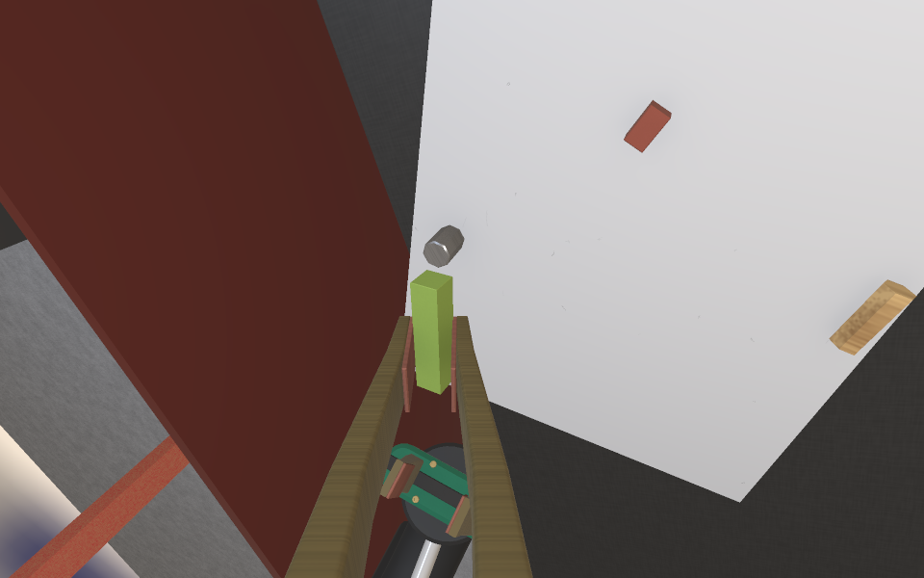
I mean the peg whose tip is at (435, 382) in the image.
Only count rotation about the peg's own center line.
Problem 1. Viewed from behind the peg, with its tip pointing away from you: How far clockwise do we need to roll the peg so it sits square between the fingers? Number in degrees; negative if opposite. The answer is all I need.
-29
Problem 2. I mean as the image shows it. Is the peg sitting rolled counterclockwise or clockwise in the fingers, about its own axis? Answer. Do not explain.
clockwise
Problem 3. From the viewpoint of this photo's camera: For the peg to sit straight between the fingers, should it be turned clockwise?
no
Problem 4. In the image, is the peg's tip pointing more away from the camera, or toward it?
away
